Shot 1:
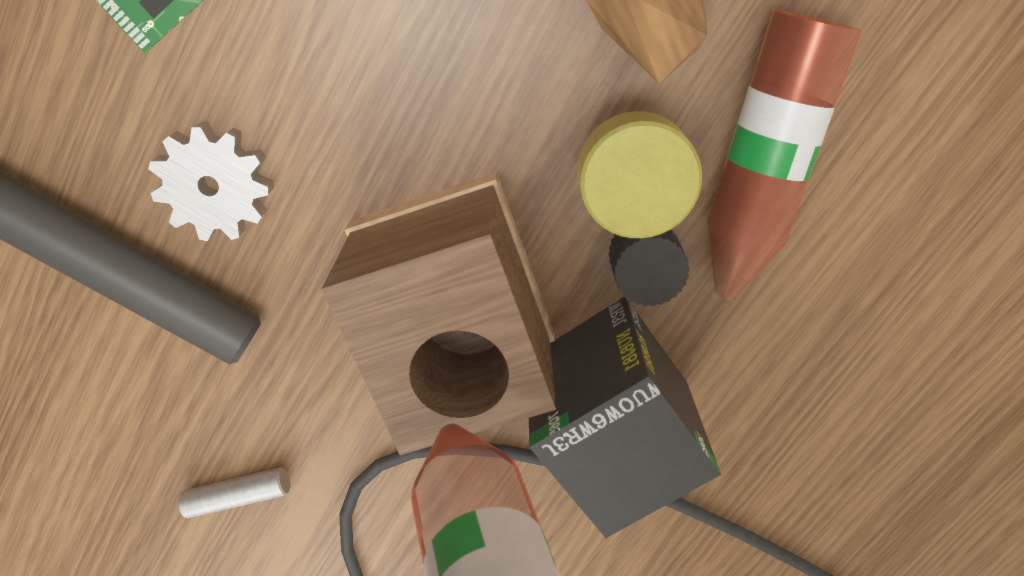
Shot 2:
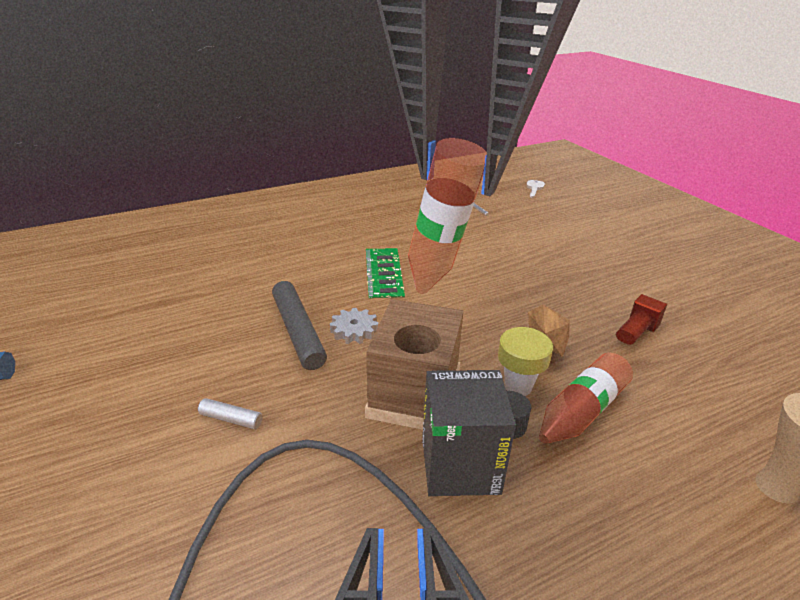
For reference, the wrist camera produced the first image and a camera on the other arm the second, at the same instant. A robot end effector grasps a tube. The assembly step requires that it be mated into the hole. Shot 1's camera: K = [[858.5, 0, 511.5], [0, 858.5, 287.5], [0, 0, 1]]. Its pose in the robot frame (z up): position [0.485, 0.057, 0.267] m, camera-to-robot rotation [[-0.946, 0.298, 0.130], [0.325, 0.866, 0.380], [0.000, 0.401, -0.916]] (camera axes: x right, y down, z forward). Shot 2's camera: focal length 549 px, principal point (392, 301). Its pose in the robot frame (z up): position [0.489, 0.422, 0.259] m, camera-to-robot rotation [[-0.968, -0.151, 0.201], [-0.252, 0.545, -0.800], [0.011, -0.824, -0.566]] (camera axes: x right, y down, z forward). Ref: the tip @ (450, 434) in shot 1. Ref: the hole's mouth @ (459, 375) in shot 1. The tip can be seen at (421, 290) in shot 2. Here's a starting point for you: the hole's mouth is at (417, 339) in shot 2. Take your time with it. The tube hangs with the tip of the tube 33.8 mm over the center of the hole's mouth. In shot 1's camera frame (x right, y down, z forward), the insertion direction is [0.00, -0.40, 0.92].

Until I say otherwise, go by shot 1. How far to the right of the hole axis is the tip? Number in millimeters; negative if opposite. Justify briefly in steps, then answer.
Tip at (450, 434), hole at (459, 375)
Gap along the axis ≈ 33.8 mm
Pushed straight in, it lands at (458, 367)
Its miss has a component of 1.2 px to the left
Scale that way ≈ 3.53 px/mm
Offset = 1.2 / 3.53 = 0.3 mm
=> -0.3
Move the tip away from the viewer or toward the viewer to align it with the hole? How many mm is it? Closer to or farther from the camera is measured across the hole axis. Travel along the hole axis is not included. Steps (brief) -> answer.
Shot 1: tip at (450, 434), hole at (459, 375)
Shot 2: tip at (421, 290), hole at (417, 339)
Let g be the gap along the axis, d the offset away from shot 1's camera, and s the offset to the right in shot 1
s ≈ -0.4 mm
In shot 1 it looks 14.6 mm out along the axis: 0.49 g + 0.87 d = 14.6
In shot 2 it looks 27.9 mm out along the axis: 0.79 g - 0.49 d - 0.37 s = 27.9
Solving: g = 33.7 mm, d = -2.2 mm
=> away, 2.2 mm
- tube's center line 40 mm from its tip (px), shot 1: (482, 544)
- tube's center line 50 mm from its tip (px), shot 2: (442, 218)
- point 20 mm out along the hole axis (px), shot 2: (418, 312)
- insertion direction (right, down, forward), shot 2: [-0.01, 0.82, 0.57]
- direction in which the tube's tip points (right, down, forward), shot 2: [-0.18, 0.72, 0.67]
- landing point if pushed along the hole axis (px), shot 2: (419, 336)
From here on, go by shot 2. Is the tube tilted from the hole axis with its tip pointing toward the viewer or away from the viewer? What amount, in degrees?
away, 8°
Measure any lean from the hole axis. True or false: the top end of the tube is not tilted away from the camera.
True
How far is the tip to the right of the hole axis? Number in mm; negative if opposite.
1.2
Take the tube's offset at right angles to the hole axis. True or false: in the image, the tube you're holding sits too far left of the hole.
False
